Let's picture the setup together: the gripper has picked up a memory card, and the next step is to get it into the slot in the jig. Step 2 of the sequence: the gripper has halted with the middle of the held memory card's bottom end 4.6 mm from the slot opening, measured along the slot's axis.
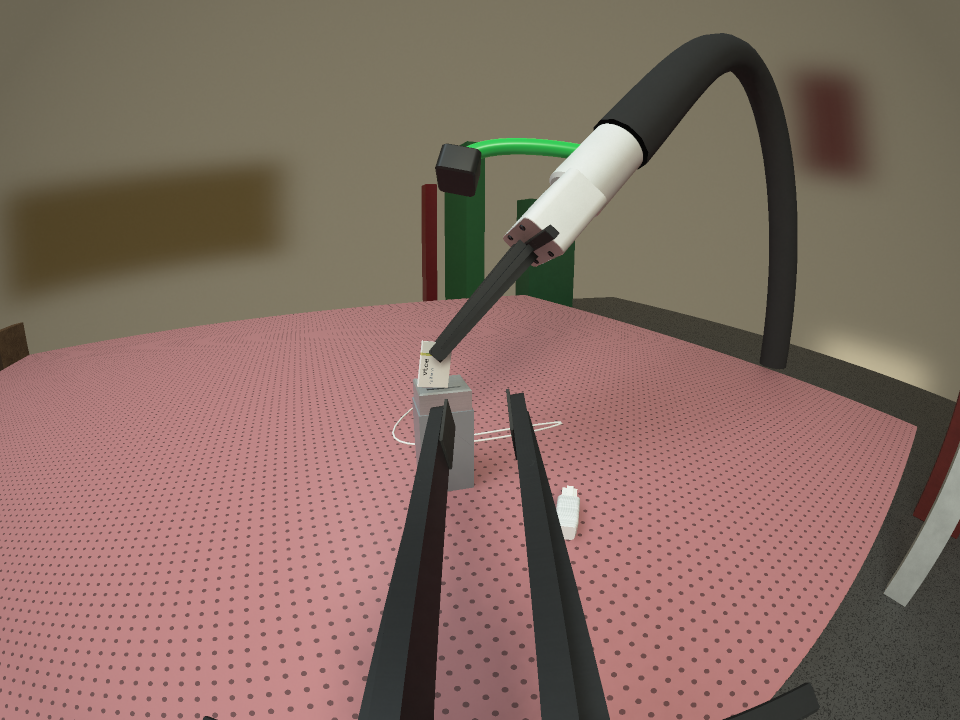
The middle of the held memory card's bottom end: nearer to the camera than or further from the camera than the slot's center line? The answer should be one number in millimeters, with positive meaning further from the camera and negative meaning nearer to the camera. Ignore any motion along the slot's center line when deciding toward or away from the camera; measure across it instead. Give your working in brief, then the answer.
Lower end at [432, 387], slot at [443, 387]
Gap along the axis ≈ 4.6 mm
Pushed straight in, it lands at [432, 393]
Its miss has a component of 5.3 px nearer to the camera
Scale that way ≈ 0.51 px/mm
Offset = 5.3 / 0.51 = 10.4 mm
So: -10.4
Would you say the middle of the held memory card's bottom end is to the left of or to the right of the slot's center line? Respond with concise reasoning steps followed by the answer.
Lower end at [432, 387], slot at [443, 387]
Gap along the axis ≈ 4.6 mm
Pushed straight in, it lands at [432, 393]
Its miss has a component of 11.3 px to the left
Scale that way ≈ 1.38 px/mm
Offset = 11.3 / 1.38 = 8.2 mm
So: left
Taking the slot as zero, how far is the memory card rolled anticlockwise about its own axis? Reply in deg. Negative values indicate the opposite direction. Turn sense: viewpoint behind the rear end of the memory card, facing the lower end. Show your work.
Across its lower end, its midline runs from [417, 386] to [446, 387]
Matched to the slot, that would run from [415, 385] to [449, 388]
So it's rolled about 19° anticlockwise
So: 19
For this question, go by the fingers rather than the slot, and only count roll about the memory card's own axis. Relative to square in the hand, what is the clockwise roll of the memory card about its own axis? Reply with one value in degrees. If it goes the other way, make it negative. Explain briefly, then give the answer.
Across its lower end, its midline runs from [417, 386] to [446, 387]
Square in the fingers, that would run from [415, 385] to [449, 388]
So it's rolled about 27° anticlockwise
So: -27
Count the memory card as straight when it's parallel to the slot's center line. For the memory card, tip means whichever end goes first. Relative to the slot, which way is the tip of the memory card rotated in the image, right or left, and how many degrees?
Left, 8 degrees
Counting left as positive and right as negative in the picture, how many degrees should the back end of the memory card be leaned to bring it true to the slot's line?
8°
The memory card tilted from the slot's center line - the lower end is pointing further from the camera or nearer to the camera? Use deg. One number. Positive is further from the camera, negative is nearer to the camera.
-13
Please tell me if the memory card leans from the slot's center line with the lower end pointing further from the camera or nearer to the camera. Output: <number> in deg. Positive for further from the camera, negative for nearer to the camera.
-13
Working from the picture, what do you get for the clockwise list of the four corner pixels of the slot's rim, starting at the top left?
[426, 388], [460, 385], [461, 386], [427, 390]
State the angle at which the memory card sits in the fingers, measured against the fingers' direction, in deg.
34°
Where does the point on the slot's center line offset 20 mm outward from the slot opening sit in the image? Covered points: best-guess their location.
[443, 361]
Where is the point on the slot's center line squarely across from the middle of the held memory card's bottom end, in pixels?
[443, 381]
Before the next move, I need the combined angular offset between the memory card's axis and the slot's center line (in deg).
15°
